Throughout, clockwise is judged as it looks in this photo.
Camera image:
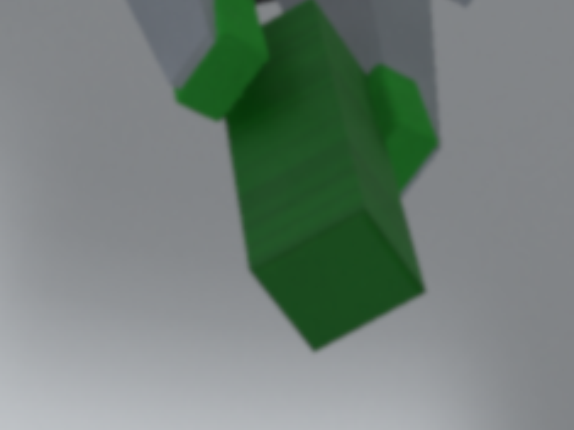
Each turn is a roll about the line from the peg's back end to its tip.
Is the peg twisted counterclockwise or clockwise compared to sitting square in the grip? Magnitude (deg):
clockwise, 26°
